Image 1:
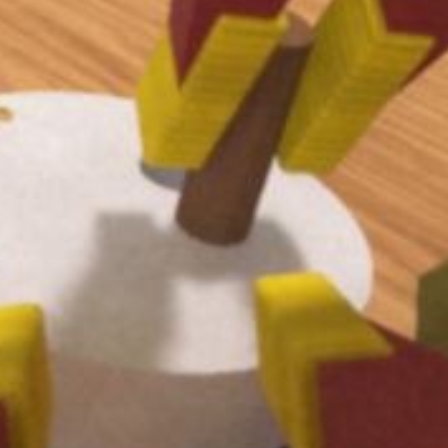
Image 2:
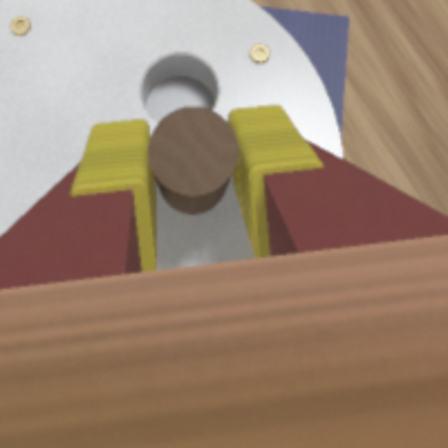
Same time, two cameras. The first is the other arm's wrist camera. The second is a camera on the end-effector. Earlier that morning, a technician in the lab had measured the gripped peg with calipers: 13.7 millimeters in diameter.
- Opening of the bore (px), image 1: [179, 170]
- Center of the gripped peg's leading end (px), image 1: [212, 221]
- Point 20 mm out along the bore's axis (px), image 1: [202, 75]
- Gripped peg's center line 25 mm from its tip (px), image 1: [249, 101]
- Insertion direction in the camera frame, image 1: [-0.23, 0.85, 0.48]
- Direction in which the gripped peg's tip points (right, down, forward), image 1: [-0.25, 0.80, 0.55]
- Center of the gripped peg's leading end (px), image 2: [193, 179]
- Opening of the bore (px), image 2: [180, 89]
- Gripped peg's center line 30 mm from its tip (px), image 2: [193, 158]
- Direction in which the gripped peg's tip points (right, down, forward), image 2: [-0.06, 0.26, 0.96]
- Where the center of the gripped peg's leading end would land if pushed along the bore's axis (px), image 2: [193, 179]
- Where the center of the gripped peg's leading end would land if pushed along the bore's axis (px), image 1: [211, 225]

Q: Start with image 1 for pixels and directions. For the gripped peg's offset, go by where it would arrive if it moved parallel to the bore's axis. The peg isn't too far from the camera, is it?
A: No, it isn't.

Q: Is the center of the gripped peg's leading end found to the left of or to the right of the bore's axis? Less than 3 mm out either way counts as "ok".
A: Right

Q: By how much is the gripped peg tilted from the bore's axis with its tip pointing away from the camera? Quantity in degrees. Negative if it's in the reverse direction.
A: 5

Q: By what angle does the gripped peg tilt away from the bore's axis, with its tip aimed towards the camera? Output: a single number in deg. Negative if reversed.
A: -5

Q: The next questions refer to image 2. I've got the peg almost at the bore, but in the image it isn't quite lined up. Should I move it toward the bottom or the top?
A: top
